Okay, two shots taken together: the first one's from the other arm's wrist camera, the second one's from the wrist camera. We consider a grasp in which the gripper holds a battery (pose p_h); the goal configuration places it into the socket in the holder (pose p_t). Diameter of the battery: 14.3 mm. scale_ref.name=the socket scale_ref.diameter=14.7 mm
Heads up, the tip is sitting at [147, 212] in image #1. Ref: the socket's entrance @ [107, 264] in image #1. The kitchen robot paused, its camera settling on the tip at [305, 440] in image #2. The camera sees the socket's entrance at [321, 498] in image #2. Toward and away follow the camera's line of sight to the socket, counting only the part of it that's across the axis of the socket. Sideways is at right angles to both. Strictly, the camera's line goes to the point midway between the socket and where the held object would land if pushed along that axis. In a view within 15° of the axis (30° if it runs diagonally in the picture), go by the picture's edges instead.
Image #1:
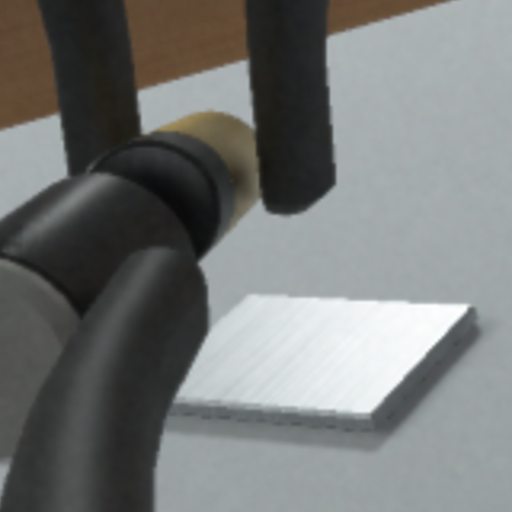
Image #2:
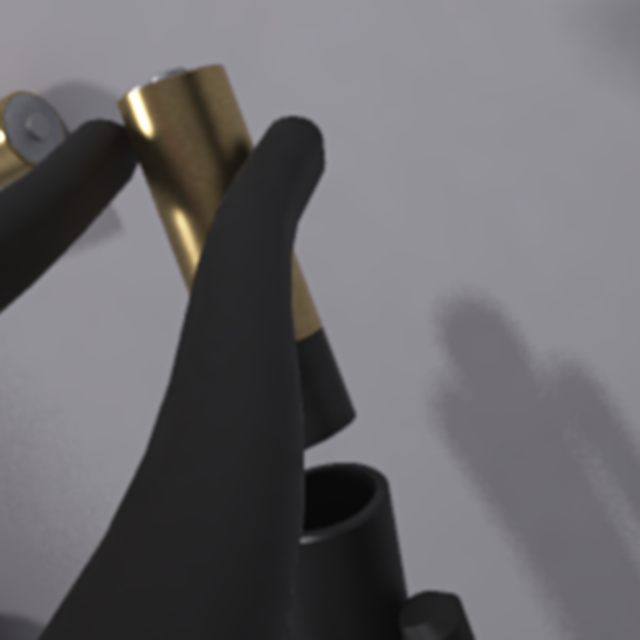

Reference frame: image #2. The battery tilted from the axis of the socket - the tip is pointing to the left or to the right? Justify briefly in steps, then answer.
Tip at [305, 440]
50 mm back along its center line: [169, 81]
If it were straight, that would be at [237, 68]
The difference has a component of 72.2 px to the left
At about 8.25 px/mm, that's 72.2 / 8.25 = 8.8 mm
Its tail end leans asin(8.8 / 50) = 10° that way, so its tip points to the right
=> right
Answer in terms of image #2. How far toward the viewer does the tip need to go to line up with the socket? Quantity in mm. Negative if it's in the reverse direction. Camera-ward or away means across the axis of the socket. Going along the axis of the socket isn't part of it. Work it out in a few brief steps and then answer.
Image #2: tip at [305, 440], socket at [321, 498]
Image #1: tip at [147, 212], socket at [107, 264]
Let g be the gap along the axis, d the offset away from image #2's camera, and s the offset to the right in image #2
s ≈ -0.6 mm
In image #2 it looks 7.5 mm out along the axis: 0.87 g + 0.5 d = 7.5
In image #1 it looks 6.2 mm out along the axis: 0.53 g - 0.71 d + 0.46 s = 6.2
Solving: g = 9.7 mm, d = -1.9 mm
=> -1.9
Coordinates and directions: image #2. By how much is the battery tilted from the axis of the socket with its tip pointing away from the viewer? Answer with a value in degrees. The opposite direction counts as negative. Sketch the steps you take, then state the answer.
If it were straight, the battery would be seen about 63° from end-on
It's seen about 79° from end-on
Its tail end leans 79 - 63 = 16° away from the viewer, so its tip points toward the viewer
=> -16
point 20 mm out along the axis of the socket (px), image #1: [189, 197]
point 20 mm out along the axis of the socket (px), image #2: [296, 360]
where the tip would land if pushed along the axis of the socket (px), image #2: [318, 506]
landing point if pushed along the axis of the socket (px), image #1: [105, 245]
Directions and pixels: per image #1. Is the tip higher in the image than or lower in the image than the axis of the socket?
higher
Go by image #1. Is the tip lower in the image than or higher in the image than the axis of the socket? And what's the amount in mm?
higher, 1.5 mm
